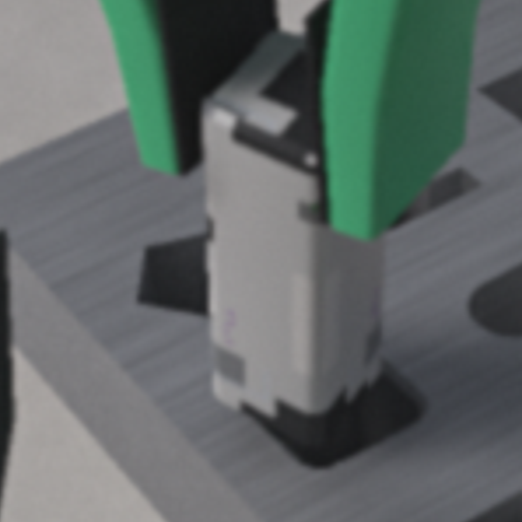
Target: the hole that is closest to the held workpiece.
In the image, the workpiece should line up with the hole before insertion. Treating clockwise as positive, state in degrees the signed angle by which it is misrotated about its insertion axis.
-23.6°

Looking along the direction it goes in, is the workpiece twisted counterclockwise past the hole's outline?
Yes.

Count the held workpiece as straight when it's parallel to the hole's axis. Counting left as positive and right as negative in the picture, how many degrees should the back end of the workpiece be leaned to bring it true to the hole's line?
3.9°

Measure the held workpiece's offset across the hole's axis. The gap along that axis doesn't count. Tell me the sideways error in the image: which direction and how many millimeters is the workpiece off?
Left, 4.1 mm

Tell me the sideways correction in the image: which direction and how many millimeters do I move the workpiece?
Right, 4.1 mm

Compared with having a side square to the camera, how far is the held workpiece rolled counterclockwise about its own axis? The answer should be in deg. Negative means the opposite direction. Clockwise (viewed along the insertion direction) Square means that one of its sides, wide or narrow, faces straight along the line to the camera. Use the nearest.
-31.8

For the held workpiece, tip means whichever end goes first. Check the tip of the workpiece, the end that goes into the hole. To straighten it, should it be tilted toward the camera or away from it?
Toward the camera
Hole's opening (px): [332, 400]
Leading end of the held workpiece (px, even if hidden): [297, 383]
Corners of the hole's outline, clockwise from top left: [237, 392], [349, 335], [430, 409], [314, 470]
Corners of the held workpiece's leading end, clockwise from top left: [279, 321], [376, 369], [316, 447], [218, 396]
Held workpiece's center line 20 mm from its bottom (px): [298, 275]
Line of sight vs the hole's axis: 46.4 deg
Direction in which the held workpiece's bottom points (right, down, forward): [0.04, 0.70, 0.71]
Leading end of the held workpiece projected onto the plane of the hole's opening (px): [299, 402]
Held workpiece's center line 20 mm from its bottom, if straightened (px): [284, 257]
